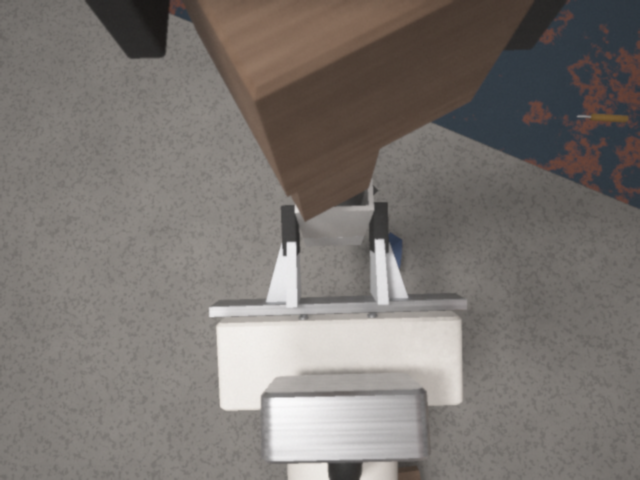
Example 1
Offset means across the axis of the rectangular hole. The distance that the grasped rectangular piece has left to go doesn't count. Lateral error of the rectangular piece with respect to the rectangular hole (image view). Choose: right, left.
Left
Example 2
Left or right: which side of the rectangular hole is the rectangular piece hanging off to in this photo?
left
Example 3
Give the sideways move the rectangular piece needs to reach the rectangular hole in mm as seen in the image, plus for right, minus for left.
+1.7 mm
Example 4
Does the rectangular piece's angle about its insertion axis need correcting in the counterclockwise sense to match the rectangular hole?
No.
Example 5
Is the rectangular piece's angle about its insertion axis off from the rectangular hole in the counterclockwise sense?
Yes.
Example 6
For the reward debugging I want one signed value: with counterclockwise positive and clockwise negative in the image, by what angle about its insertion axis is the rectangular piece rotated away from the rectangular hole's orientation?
27°
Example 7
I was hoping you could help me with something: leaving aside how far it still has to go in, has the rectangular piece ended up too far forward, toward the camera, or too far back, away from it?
forward
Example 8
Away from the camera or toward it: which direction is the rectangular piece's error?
Toward the camera.
